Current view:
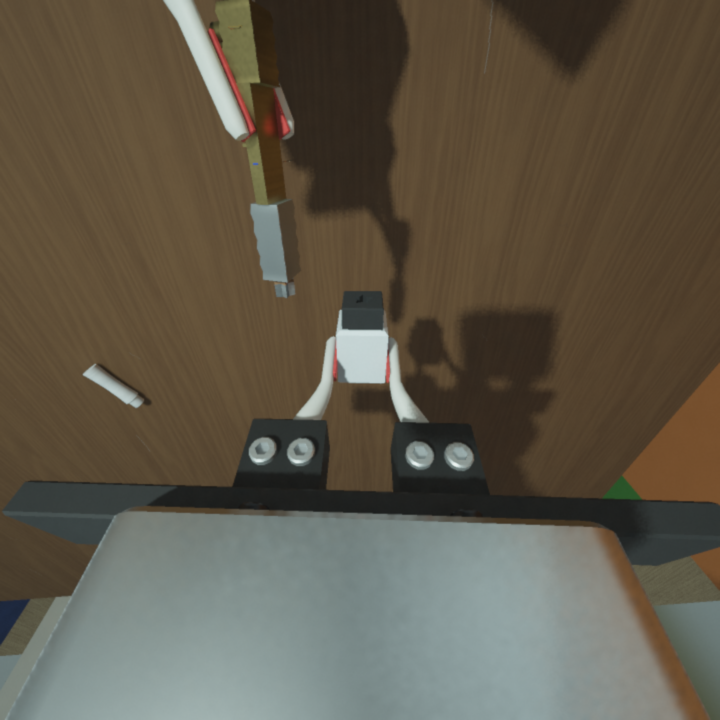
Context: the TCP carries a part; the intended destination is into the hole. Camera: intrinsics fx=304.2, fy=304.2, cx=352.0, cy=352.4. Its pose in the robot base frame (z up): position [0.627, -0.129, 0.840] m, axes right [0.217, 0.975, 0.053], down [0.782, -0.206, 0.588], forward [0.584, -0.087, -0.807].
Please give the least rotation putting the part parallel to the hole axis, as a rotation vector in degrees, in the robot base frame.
[0, 0, 0]
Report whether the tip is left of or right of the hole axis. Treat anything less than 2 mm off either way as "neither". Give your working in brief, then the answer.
Tip at [285, 294], hole at [362, 299]
Gap along the axis ≈ 2.7 mm
Pushed straight in, it lands at [286, 303]
Its miss has a component of 76.1 px left
Scale that way ≈ 3.59 px/mm
Offset = 76.1 / 3.59 = 21.2 mm
Answer: left
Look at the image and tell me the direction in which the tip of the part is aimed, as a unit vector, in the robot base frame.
[0.98, -0.21, 0.00]
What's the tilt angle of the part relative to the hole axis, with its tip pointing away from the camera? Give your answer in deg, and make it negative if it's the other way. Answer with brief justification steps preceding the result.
If it were straight, the part would be seen about 66° from end-on
It's seen about 66° from end-on
Its rear end leans 66 - 66 = 0°
Answer: 0
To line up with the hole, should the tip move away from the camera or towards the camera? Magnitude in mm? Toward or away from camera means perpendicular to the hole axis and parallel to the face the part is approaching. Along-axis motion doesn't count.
0.4 mm away
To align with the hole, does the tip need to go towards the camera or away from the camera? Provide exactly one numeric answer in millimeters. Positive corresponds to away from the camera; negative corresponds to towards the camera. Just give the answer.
0.4
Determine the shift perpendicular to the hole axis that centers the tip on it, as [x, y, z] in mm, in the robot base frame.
[4.5, 20.6, -1.5]
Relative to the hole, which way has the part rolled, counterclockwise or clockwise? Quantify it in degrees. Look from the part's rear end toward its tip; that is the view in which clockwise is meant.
14° clockwise
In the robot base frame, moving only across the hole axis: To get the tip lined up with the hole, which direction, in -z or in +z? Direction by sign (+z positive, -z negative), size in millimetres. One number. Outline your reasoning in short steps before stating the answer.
Move right ≈ 21.2 mm, along [0.21, 0.98, -0.05]
Move away from the camera ≈ 0.4 mm, along [-0.01, -0.05, -1.00]
z: 21.2 × -0.05 + 0.4 × -1.0 = -1.5 mm
Answer: -1.5
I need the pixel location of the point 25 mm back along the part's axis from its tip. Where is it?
[270, 190]
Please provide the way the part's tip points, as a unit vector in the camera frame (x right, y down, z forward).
[0.00, 0.81, 0.59]
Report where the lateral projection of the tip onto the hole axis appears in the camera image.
[362, 290]
